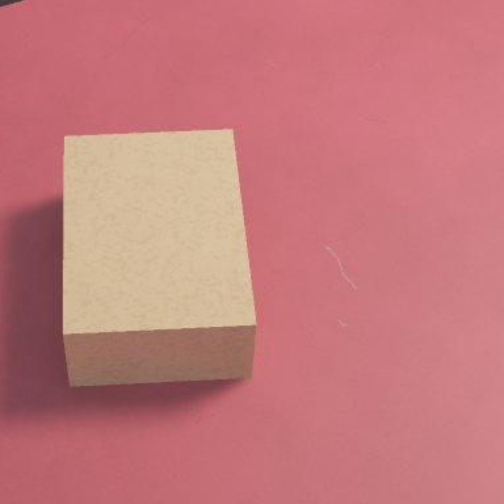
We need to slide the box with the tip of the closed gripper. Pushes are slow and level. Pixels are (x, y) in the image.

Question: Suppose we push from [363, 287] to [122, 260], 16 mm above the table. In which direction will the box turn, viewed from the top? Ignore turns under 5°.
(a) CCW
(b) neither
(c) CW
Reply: c
